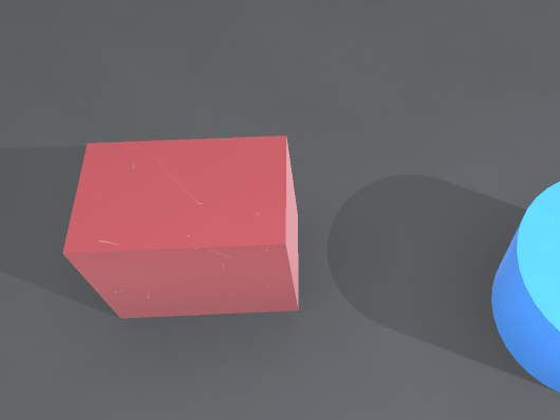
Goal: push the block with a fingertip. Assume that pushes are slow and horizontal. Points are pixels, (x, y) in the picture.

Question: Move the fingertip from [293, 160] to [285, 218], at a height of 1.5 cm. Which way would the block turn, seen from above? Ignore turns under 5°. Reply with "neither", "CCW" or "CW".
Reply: CW
